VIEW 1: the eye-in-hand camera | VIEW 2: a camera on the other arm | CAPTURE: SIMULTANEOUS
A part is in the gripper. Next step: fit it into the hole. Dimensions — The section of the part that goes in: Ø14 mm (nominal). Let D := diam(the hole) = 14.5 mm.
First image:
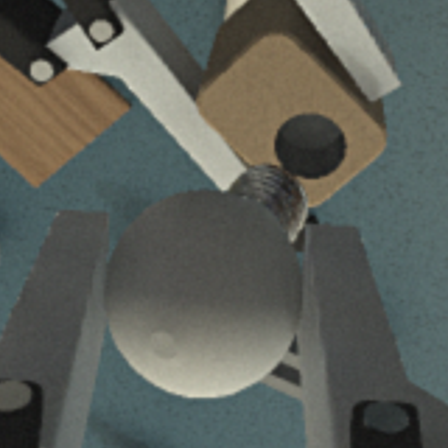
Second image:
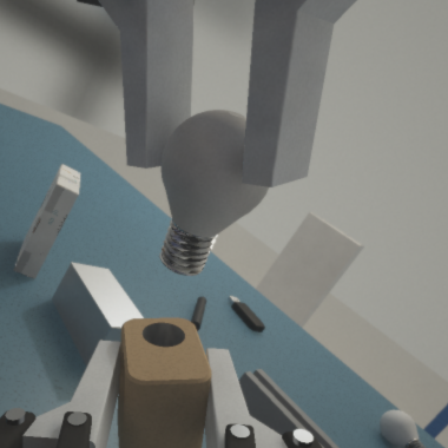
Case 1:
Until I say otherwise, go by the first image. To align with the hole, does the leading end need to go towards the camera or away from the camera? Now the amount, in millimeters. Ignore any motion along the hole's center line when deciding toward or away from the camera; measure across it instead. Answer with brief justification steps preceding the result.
The first image: leading end at [271, 199], hole at [310, 146]
The second image: leading end at [181, 262], hole at [163, 334]
Let g be the gap along the axis, d the offset away from the first image's camera, and s the offset to the right in the first image
s ≈ -6.5 mm
In the first image it looks 9.3 mm out along the axis: 0.42 g + 0.91 d + 0.03 s = 9.3
In the second image it looks 21.2 mm out along the axis: 0.84 g + 0.44 d + 0.33 s = 21.2
Solving: g = 29.4 mm, d = -3.2 mm
Final answer: away, 3.2 mm
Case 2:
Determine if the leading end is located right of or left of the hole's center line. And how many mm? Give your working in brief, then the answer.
Leading end at [271, 199], hole at [310, 146]
Gap along the axis ≈ 29.6 mm
Pushed straight in, it lands at [278, 129]
Its miss has a component of 32.6 px left
Scale that way ≈ 5.0 px/mm
Offset = 32.6 / 5.0 = 6.5 mm
Final answer: left, 6.5 mm
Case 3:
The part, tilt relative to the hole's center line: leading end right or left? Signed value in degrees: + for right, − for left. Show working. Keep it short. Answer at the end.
Leading end at [271, 199]
30 mm back along its center line: [207, 286]
If it were straight, that would be at [262, 297]
The difference has a component of 55.9 px left
At about 6.84 px/mm, that's 55.9 / 6.84 = 8.2 mm
Its rear end leans asin(8.2 / 30) = 16° that way, so its leading end points right
Final answer: 16
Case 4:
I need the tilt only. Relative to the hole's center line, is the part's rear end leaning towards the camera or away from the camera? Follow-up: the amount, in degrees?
towards, 1 degree
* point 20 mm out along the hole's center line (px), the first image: [309, 193]
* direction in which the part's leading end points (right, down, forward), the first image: [0.36, -0.23, 0.90]
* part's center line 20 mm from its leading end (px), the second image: [202, 204]
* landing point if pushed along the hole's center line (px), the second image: [172, 346]
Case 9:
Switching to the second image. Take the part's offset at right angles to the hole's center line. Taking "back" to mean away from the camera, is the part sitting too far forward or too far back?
too far forward
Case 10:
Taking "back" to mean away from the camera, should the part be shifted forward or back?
back
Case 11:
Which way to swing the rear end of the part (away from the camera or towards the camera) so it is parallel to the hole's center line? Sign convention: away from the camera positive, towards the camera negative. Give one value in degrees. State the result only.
10
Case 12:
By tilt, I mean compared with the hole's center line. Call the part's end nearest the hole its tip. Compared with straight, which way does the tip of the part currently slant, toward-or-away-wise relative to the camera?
Away from the camera
